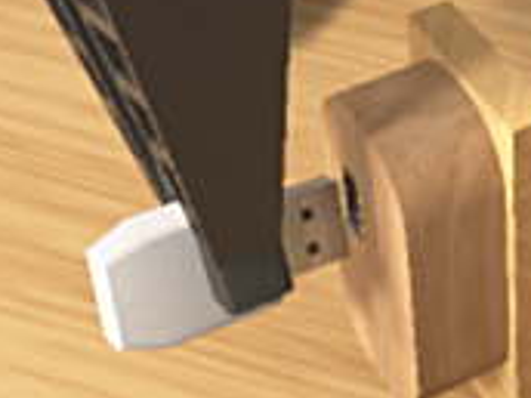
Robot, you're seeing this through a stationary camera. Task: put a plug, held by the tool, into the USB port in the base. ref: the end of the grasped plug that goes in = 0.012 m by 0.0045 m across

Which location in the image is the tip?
(337, 215)
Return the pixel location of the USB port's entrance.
(352, 203)
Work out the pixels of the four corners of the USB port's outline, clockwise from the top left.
(341, 162), (356, 183), (363, 244), (348, 223)
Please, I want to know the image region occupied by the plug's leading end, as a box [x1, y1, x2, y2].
[323, 173, 351, 256]
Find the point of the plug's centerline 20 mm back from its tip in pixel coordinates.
(212, 260)
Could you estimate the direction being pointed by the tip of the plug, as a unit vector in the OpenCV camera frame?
[0.83, -0.25, 0.49]
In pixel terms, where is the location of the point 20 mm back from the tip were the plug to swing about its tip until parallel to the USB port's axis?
(210, 267)
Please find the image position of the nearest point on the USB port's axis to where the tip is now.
(336, 210)
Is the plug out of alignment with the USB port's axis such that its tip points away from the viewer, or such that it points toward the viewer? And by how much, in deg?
8° away
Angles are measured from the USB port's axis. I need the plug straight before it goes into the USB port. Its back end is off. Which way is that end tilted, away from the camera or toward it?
Toward the camera.
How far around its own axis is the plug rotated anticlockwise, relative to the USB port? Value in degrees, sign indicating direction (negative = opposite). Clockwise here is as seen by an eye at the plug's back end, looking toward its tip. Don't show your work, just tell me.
23
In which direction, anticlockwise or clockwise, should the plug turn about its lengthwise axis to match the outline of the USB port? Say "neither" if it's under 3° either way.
Clockwise
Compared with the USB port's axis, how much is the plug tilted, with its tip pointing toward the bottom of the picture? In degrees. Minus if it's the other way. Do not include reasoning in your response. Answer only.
2
